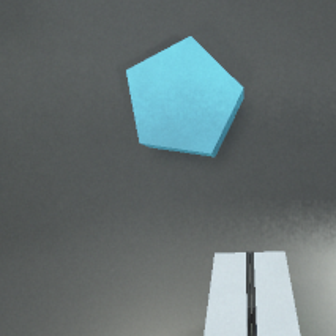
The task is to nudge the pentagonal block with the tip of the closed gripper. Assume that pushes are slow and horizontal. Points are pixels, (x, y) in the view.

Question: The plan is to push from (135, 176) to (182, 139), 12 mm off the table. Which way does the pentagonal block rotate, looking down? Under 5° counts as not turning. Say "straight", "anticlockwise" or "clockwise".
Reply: anticlockwise

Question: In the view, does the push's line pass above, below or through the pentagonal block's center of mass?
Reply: Below it

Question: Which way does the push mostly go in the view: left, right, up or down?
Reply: right
